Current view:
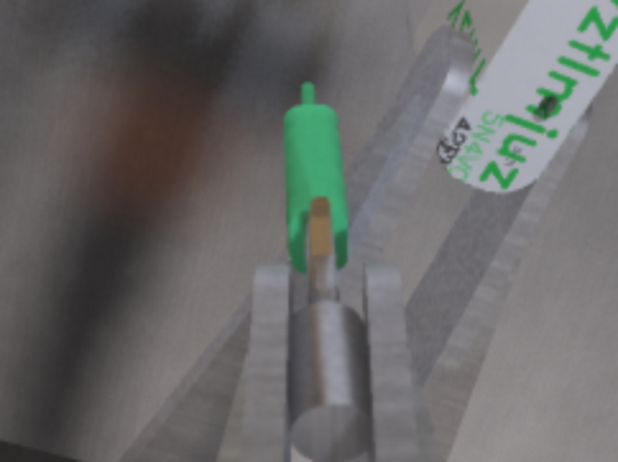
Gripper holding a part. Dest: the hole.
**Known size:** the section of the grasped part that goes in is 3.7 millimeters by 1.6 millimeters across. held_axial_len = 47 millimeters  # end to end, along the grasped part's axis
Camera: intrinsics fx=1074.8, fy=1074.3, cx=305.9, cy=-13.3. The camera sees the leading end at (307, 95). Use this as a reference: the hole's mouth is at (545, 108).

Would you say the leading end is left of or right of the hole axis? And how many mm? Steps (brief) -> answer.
Leading end at (307, 95), hole at (545, 108)
Gap along the axis ≈ 2.9 mm
Pushed straight in, it lands at (306, 81)
Its miss has a component of 224.5 px left
Scale that way ≈ 8.31 px/mm
Offset = 224.5 / 8.31 = 27.0 mm
Answer: Left, 27.0 mm

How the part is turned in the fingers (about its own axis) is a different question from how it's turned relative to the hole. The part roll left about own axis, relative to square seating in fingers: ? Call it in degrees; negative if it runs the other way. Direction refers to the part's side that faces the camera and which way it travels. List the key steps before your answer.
Across its leading end, its midline runs from (301, 95) to (314, 94)
Square in the fingers, that would run from (301, 95) to (314, 94)
So it's rolled about 0°
Answer: 0

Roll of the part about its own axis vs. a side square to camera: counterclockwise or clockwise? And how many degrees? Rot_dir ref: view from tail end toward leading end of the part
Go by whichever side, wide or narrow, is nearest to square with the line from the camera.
Clockwise, 2 degrees

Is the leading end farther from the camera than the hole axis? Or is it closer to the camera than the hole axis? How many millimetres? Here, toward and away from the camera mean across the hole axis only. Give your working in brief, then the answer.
Leading end at (307, 95), hole at (545, 108)
Gap along the axis ≈ 2.9 mm
Pushed straight in, it lands at (306, 81)
Its miss has a component of 81.7 px closer to the camera
Scale that way ≈ 6.84 px/mm
Offset = 81.7 / 6.84 = 11.9 mm
Answer: Closer, 11.9 mm

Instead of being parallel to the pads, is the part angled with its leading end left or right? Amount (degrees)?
Left, 3 degrees

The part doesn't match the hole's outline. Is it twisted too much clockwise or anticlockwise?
anticlockwise

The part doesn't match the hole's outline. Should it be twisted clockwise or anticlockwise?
clockwise

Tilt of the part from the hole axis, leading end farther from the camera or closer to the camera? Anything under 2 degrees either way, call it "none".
none

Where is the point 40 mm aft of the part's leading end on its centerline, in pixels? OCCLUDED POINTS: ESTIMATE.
(327, 361)

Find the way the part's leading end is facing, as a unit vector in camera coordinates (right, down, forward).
[-0.04, -0.47, 0.88]

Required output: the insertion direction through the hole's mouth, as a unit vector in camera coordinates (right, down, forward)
[-0.04, -0.47, 0.88]

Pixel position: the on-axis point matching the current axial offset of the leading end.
(550, 122)
